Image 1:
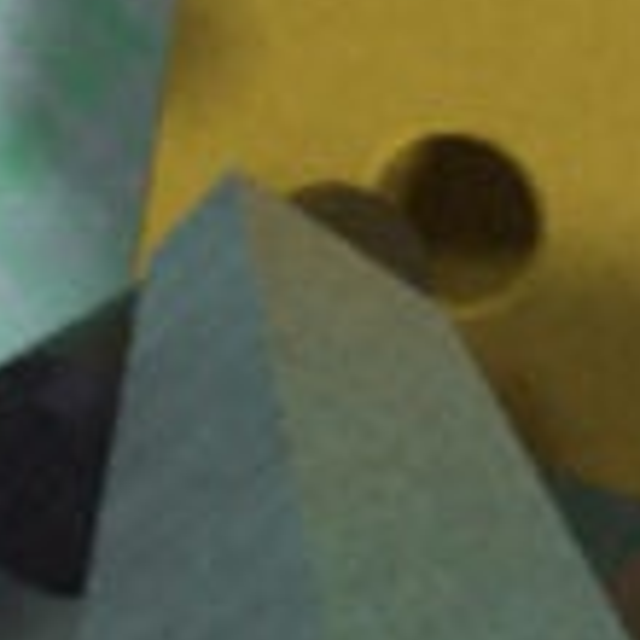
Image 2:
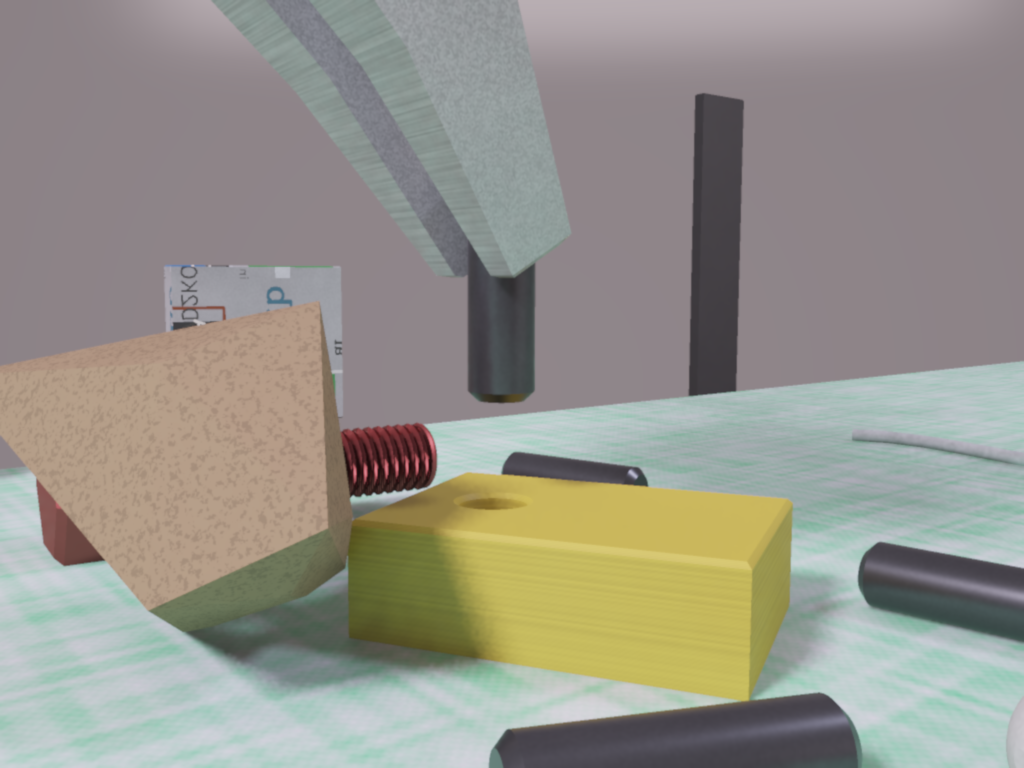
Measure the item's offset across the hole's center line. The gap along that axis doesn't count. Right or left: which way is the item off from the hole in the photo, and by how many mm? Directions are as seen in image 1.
Left, 1 mm
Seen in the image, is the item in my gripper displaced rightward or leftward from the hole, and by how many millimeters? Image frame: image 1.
Leftward, 1 mm
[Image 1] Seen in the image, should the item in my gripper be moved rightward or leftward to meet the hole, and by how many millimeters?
Rightward, 1 mm
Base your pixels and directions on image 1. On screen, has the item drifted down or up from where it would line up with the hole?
Up
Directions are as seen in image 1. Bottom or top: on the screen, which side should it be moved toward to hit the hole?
bottom
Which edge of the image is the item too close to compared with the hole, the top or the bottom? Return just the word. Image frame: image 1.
top
